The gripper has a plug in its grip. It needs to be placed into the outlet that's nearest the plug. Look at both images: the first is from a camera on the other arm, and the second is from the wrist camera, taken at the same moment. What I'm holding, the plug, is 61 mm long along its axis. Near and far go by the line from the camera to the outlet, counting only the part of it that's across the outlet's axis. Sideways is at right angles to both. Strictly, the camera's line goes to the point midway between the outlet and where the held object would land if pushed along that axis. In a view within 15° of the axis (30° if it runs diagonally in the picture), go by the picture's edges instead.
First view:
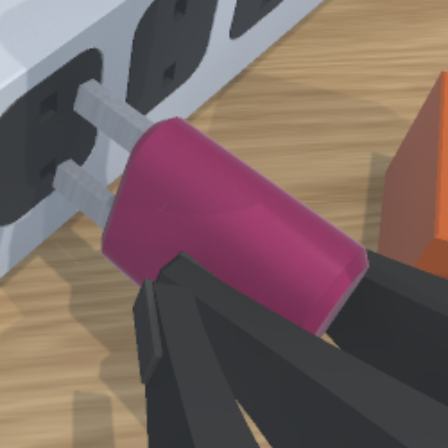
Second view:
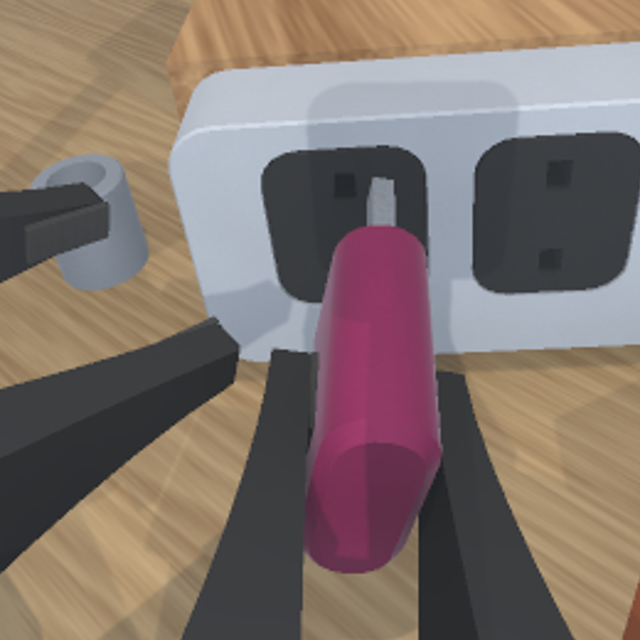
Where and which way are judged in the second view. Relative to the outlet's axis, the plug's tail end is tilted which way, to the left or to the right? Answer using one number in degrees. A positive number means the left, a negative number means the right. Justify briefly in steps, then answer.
Tip at [369, 233]
50 mm back along its center line: [365, 445]
If it were straight, that would be at [371, 445]
The difference has a component of 6.0 px to the left
At about 6.74 px/mm, that's 6.0 / 6.74 = 0.9 mm
Its tail end leans asin(0.9 / 50) = 1° that way, so its tip points to the right
Final answer: +1
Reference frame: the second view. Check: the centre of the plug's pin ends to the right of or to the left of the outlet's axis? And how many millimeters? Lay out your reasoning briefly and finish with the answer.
Tip at [369, 233], outlet at [348, 232]
Gap along the axis ≈ 2.2 mm
Pushed straight in, it lands at [368, 226]
Its miss has a component of 20.4 px to the right
Scale that way ≈ 4.9 px/mm
Offset = 20.4 / 4.9 = 4.2 mm
Final answer: Right, 4.2 mm
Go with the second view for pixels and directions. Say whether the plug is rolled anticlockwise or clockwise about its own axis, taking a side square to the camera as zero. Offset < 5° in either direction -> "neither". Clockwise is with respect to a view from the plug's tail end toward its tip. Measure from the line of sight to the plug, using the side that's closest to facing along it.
Clockwise
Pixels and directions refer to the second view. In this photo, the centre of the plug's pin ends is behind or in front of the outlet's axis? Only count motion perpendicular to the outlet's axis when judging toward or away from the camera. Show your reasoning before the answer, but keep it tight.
The second view: tip at [369, 233], outlet at [348, 232]
The first view: tip at [70, 133], outlet at [48, 142]
Let g be the gap along the axis, d the offset away from the second view's camera, and s the offset to the right in the second view
s ≈ 4.2 mm
In the second view it looks 0.3 mm out along the axis: 0.63 g + 0.78 d - 0.02 s = 0.3
In the first view it looks 2.5 mm out along the axis: 0.9 g + 0.36 d + 0.24 s = 2.5
Solving: g = 2.2 mm, d = -1.3 mm
Final answer: In front
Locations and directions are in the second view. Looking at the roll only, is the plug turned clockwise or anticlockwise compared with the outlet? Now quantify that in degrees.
Clockwise, 15°
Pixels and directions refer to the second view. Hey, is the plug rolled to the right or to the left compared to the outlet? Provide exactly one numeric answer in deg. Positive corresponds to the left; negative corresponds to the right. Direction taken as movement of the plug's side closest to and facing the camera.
-15
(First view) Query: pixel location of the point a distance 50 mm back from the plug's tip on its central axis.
[267, 290]
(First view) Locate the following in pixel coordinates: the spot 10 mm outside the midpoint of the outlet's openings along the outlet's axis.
[83, 169]
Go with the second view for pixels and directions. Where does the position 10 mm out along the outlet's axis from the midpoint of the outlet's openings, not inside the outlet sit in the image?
[347, 264]
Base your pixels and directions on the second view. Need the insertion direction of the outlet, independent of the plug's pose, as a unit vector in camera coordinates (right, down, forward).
[0.01, -0.60, 0.80]
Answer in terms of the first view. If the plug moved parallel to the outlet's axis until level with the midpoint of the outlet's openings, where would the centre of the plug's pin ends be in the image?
[62, 128]
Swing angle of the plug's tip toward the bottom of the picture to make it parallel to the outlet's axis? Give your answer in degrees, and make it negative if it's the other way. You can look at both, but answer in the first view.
+1
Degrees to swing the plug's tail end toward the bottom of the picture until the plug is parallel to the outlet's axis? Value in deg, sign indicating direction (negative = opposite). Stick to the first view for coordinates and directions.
-1
